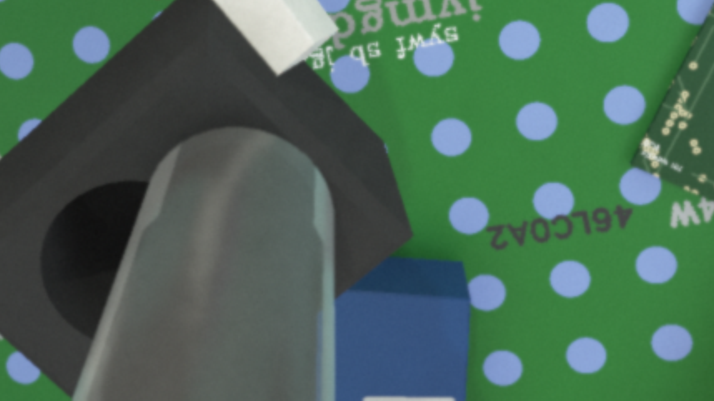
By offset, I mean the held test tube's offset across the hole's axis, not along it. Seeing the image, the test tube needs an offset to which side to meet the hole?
The left

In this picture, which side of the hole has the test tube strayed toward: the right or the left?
It has strayed toward the right.

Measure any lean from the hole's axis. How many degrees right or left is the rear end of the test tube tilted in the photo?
5° left.

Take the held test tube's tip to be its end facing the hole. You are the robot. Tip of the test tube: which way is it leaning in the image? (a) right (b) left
a

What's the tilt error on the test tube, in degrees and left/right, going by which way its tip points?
5° right

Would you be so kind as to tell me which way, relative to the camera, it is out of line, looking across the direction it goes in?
Toward the camera

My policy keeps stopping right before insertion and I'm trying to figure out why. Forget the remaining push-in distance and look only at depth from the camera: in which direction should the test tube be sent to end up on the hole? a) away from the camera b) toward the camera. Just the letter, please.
a

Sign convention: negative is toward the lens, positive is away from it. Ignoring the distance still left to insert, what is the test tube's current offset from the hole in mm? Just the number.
-9.6
